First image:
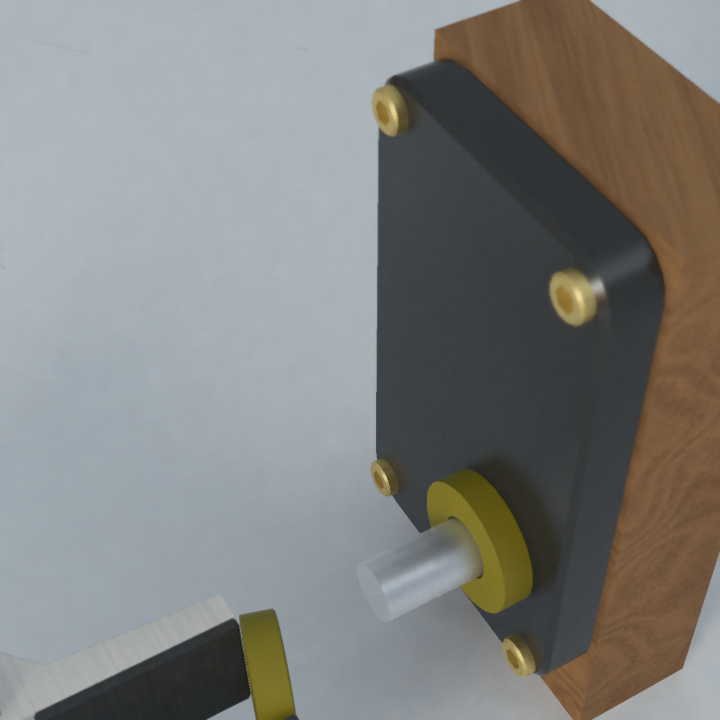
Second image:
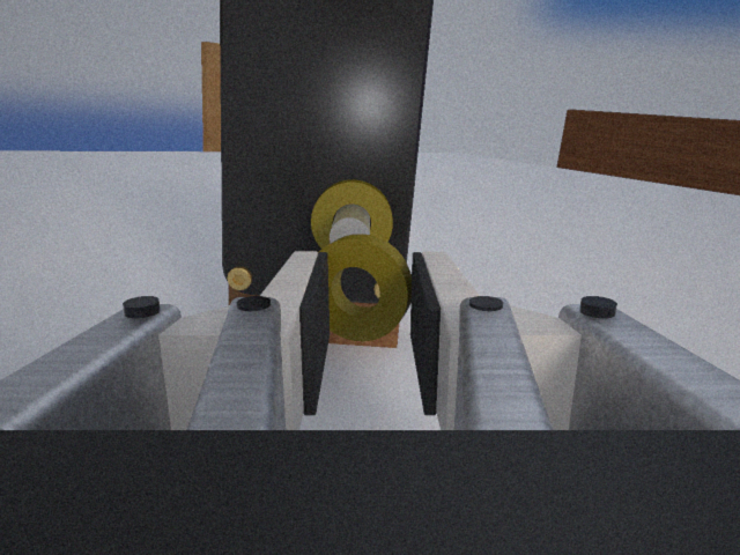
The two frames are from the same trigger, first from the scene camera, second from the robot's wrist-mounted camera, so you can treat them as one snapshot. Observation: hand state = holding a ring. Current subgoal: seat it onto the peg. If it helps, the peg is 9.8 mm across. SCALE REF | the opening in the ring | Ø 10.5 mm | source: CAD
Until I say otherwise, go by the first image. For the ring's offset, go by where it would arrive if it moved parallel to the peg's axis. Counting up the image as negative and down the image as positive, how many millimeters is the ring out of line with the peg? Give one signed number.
+6.2 mm
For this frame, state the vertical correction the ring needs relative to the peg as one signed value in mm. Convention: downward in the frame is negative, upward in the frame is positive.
+6.2 mm
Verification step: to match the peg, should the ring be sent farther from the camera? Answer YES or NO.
NO
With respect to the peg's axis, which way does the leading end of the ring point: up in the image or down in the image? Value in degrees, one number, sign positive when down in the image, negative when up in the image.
15.2
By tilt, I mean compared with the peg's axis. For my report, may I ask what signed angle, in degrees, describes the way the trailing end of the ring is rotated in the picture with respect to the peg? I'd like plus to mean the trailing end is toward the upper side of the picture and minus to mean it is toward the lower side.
+15.2°
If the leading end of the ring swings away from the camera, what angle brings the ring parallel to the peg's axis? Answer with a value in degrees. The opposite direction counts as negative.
9.2
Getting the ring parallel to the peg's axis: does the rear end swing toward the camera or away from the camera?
Toward
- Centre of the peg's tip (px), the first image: (373, 592)
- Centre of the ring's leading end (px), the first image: (287, 682)
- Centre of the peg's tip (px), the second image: (349, 237)
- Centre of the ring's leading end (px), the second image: (363, 284)
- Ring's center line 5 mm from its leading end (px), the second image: (355, 291)
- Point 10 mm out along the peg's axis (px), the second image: (348, 248)
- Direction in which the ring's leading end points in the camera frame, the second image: [0.30, -0.28, 0.91]
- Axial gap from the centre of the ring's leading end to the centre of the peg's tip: 16.9 mm
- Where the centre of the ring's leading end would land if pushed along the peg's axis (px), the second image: (364, 261)
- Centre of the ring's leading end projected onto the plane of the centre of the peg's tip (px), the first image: (386, 632)
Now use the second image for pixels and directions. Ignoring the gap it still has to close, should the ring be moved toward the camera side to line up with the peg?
Yes
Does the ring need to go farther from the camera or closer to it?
Closer to the camera, by 5.7 mm.
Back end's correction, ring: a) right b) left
a
